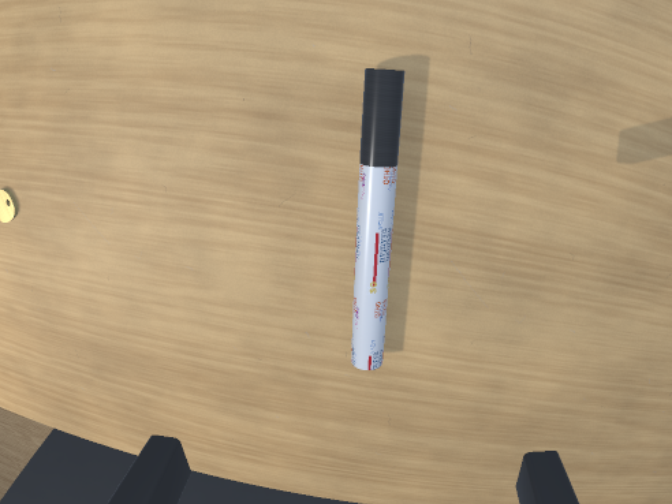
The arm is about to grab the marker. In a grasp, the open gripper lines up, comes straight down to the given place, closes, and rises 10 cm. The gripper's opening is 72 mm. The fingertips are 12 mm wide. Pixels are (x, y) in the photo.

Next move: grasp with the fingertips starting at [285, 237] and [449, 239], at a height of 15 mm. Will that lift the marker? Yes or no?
No
